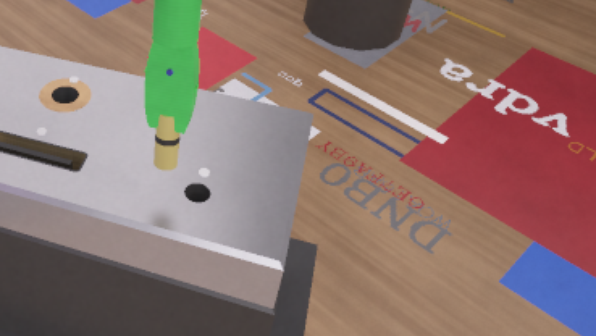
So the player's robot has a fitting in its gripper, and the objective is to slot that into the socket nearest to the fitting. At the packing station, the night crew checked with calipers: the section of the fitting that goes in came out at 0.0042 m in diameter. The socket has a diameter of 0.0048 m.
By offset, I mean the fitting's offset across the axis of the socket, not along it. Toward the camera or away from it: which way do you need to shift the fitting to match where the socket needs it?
Away
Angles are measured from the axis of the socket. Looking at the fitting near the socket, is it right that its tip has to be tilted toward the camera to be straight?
No
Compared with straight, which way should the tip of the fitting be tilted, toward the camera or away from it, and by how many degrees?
Away from the camera, 11°
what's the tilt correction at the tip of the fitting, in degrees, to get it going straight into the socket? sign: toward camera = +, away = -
-11°
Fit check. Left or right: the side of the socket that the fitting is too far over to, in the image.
Left
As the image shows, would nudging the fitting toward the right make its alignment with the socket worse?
No
